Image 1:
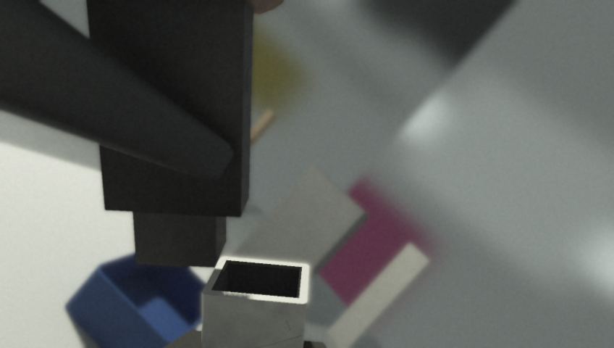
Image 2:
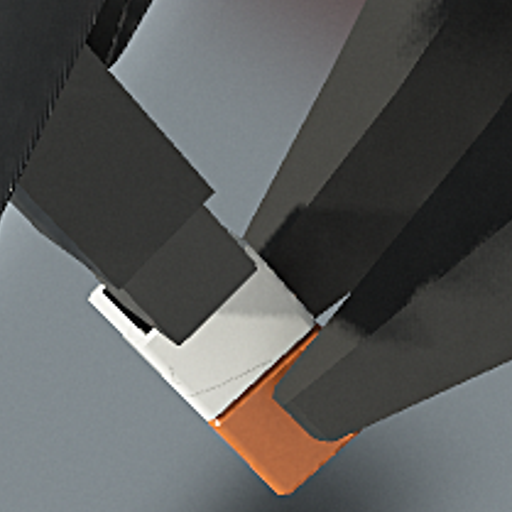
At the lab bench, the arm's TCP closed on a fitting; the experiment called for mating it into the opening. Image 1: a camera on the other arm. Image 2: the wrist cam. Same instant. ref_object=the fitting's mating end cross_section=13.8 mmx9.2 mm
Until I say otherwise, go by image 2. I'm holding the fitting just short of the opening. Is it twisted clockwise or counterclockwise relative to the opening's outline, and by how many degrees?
Counterclockwise, 3 degrees.

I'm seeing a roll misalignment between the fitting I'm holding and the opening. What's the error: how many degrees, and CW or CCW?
3° CCW

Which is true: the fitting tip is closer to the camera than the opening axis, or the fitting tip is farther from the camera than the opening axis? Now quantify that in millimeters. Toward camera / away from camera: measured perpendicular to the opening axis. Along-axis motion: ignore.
closer, 14.2 mm

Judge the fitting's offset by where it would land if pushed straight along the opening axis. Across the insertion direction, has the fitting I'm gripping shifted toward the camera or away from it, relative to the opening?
It has shifted toward the camera.

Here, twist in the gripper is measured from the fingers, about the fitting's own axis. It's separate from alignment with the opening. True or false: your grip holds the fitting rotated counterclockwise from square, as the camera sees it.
False

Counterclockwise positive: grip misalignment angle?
-26°

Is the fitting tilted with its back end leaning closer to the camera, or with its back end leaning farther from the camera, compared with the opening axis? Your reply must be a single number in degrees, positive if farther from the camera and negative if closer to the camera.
-1

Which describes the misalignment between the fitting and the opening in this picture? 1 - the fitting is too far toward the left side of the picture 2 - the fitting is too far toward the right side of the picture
2

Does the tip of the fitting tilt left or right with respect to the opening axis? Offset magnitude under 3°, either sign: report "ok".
ok
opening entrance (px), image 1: (260, 277)
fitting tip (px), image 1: (184, 254)
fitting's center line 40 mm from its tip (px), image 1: (177, 21)
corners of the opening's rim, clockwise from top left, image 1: (228, 261), (299, 267), (296, 296), (214, 288)
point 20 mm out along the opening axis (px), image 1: (265, 174)
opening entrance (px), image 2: (163, 272)
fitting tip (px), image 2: (189, 289)
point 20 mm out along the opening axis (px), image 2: (30, 130)
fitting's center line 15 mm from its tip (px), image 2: (82, 173)
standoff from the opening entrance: 3.4 mm
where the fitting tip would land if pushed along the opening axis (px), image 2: (212, 314)
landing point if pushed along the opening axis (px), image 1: (184, 270)
